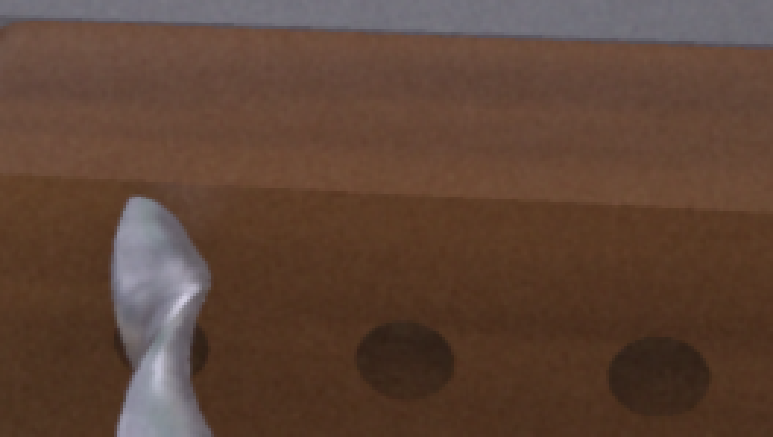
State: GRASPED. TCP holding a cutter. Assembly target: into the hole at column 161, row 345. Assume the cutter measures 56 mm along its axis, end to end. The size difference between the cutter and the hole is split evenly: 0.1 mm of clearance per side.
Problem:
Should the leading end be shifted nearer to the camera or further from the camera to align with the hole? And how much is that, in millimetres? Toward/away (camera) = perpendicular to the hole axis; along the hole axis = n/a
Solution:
8.1 mm further

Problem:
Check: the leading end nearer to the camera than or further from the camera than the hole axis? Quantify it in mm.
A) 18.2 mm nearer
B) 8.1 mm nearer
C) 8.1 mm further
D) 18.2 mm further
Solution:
B

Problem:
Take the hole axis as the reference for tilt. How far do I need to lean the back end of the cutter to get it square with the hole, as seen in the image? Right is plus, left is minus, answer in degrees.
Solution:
-12°

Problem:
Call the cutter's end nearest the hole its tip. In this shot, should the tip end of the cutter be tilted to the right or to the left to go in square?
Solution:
It should be tilted to the right.

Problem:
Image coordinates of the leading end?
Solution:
[158, 229]

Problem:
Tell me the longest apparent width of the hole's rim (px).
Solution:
96

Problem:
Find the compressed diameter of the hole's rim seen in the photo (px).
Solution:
76

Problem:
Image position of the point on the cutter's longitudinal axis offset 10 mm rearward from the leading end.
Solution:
[166, 363]

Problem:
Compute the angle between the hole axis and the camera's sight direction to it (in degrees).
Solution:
42

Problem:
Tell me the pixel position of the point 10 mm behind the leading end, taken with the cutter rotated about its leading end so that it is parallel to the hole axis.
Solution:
[124, 360]

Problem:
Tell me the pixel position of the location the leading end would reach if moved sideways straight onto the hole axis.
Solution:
[159, 352]

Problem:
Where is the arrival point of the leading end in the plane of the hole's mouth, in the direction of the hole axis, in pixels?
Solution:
[160, 223]
